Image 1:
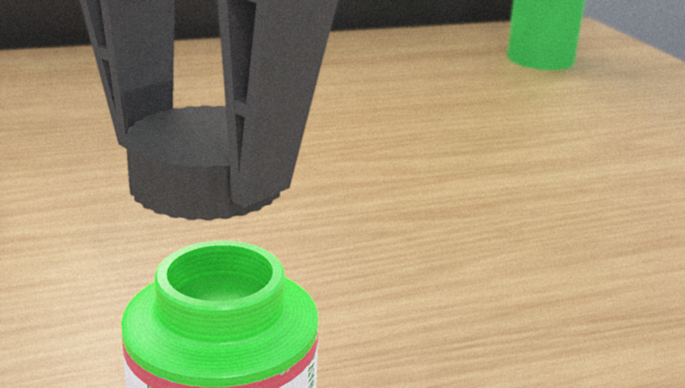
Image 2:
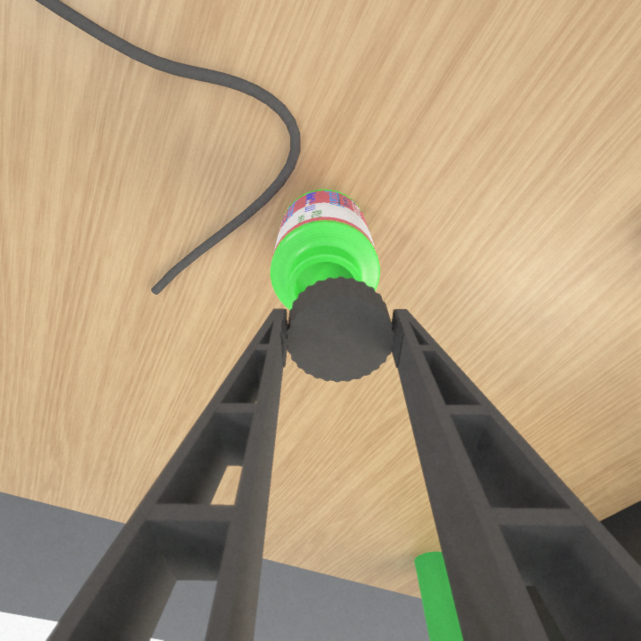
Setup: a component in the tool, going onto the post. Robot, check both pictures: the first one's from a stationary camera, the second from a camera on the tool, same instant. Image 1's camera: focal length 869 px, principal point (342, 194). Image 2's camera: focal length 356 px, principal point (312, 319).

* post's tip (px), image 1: (220, 271)
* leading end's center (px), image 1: (207, 184)
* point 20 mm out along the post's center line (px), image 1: (218, 207)
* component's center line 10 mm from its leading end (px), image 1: (206, 149)
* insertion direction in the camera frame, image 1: [-0.04, 0.89, 0.45]
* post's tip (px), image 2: (325, 290)
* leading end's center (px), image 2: (338, 321)
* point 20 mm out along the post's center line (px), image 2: (326, 313)
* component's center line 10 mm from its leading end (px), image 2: (339, 335)
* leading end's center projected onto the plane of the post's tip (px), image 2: (335, 291)
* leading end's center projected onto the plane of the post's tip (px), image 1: (209, 264)
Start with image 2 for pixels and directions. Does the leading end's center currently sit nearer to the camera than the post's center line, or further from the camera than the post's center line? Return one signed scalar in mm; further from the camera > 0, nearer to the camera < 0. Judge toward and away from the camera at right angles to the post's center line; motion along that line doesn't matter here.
1
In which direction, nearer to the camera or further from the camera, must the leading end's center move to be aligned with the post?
nearer
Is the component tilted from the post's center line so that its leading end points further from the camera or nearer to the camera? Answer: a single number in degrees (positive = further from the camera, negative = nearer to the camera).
0.0
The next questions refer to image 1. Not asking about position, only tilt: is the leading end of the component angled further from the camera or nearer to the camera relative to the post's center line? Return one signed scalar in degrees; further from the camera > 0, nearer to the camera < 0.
0.0
